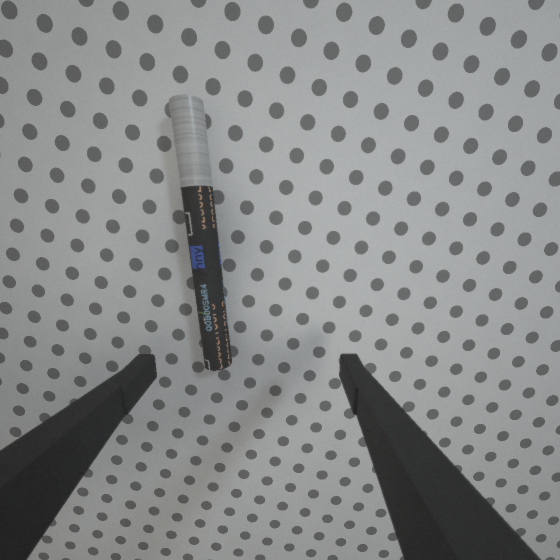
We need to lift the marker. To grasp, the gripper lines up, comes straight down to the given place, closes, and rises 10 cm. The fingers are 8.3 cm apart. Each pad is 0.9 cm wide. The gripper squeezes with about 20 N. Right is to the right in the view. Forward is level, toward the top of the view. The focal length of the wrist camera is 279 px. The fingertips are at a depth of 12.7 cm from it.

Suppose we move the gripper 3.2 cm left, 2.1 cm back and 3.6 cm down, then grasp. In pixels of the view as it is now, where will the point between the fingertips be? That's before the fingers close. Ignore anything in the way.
(202, 366)

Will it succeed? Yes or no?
Yes
